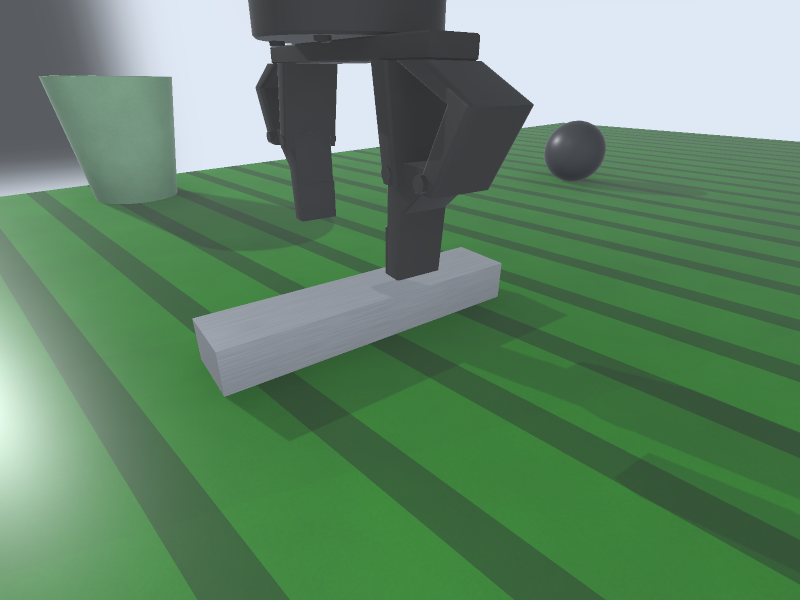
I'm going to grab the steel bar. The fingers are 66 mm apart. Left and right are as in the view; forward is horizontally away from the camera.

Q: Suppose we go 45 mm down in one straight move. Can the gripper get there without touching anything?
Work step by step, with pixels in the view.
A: Path of the gripper's tip: (356, 240) to (360, 340)
Height above the table: 39 mm to -6 mm
After 40 mm, a finger hits the table at (340, 296).
Answer: No
